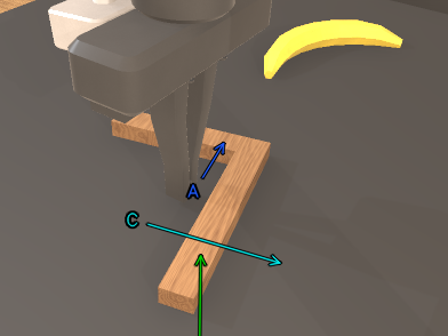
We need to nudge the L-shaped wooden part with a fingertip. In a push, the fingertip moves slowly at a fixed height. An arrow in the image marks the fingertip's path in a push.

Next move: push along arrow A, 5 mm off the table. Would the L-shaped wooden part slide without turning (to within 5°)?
Yes.

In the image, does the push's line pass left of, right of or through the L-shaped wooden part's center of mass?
Through it

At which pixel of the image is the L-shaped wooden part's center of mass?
(202, 178)

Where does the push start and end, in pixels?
From (202, 177) to (223, 143)
